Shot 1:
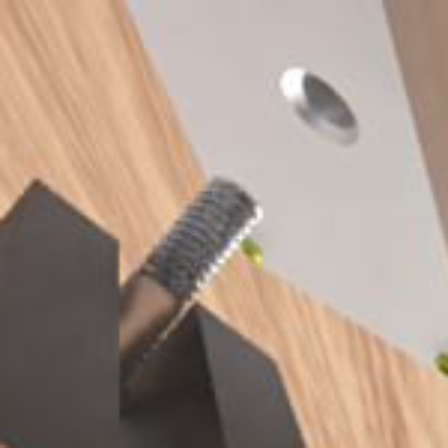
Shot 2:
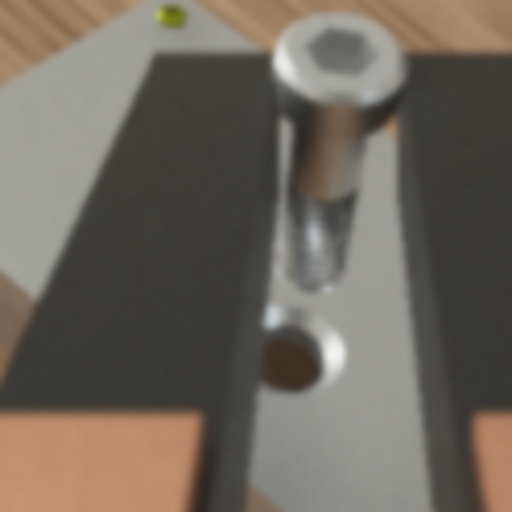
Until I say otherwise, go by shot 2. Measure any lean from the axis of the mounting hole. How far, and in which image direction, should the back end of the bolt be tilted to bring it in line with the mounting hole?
5.2° to the right

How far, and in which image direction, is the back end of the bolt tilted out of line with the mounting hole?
5.2° to the left

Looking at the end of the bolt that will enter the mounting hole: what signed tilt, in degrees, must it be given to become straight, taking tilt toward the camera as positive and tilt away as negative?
2.8°

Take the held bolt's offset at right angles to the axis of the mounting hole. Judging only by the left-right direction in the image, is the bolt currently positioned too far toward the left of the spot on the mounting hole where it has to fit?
Yes

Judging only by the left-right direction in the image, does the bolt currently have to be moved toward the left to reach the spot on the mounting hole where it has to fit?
No
